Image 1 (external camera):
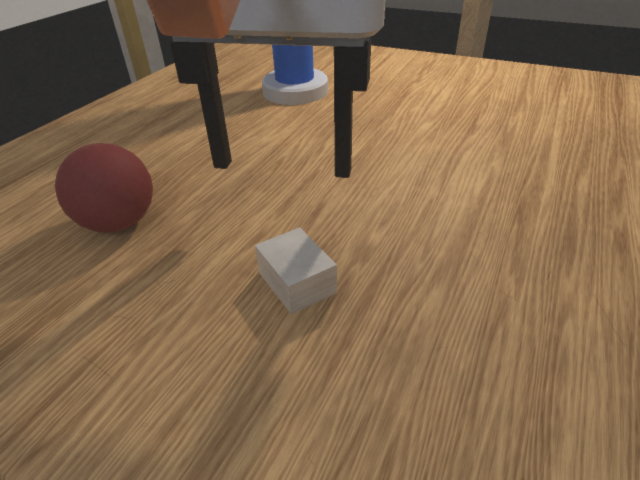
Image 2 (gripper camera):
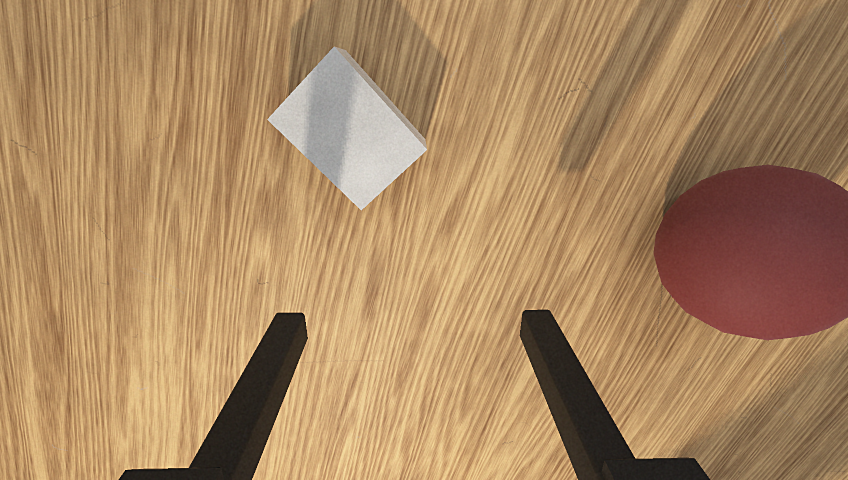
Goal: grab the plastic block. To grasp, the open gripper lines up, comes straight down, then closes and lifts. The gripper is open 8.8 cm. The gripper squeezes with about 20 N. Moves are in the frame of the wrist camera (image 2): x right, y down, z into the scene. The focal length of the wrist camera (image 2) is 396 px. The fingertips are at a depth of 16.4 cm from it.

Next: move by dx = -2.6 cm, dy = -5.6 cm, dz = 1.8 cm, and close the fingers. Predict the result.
It slips out as the fingers close.

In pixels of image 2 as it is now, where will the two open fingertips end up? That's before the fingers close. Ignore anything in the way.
(261, 193) and (454, 192)

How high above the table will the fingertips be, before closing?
1.3 cm

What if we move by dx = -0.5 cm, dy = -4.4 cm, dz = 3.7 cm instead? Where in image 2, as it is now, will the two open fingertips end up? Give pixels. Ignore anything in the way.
(317, 222) and (491, 221)
